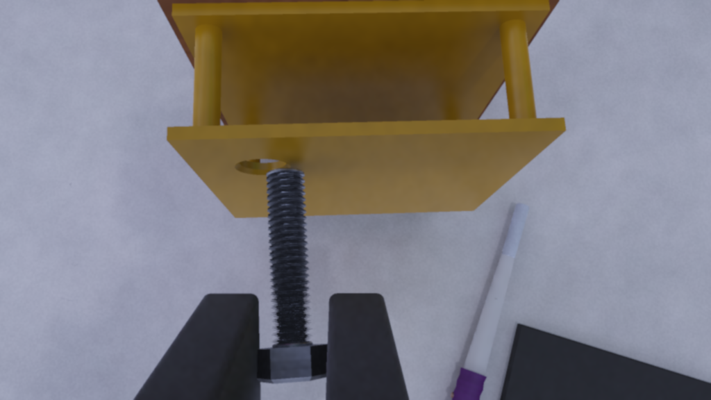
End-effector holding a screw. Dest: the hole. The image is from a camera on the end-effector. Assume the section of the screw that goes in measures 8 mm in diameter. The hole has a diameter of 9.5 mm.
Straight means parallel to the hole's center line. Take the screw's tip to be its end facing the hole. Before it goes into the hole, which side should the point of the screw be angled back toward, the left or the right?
It should be angled back toward the right.

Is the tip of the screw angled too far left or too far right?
Too far left

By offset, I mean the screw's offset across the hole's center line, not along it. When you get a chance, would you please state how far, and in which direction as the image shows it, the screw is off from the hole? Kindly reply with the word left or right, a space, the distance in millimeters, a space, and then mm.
right 4.5 mm

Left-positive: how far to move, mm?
4.5 mm

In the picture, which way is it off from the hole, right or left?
right
